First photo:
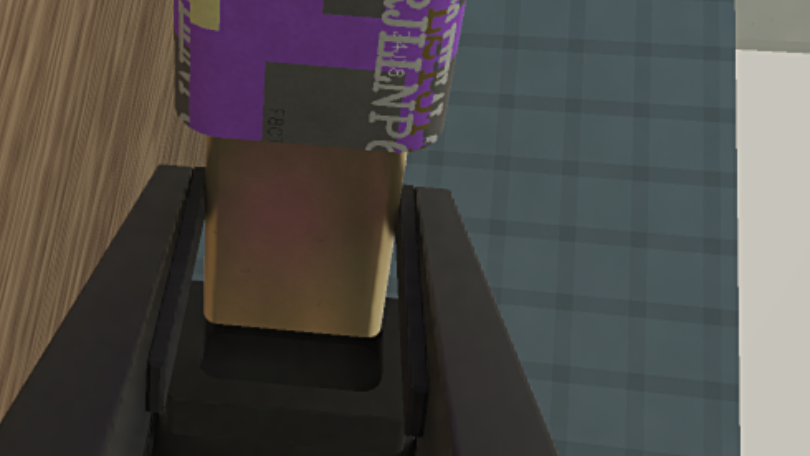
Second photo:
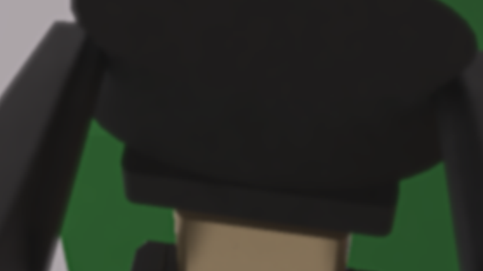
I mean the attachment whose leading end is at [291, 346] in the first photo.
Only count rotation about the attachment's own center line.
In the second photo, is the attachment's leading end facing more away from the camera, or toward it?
away
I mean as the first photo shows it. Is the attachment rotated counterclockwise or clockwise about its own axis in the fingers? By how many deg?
counterclockwise, 4°
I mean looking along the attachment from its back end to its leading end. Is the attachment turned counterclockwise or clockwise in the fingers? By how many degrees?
clockwise, 4°
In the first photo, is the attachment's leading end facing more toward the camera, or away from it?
toward
